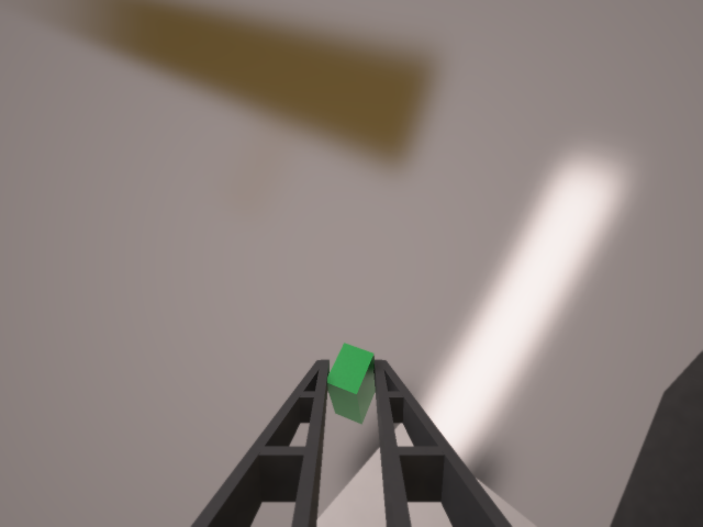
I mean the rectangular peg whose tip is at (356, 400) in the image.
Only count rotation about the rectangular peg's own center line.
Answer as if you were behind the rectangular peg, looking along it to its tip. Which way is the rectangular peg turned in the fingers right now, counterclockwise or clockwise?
clockwise
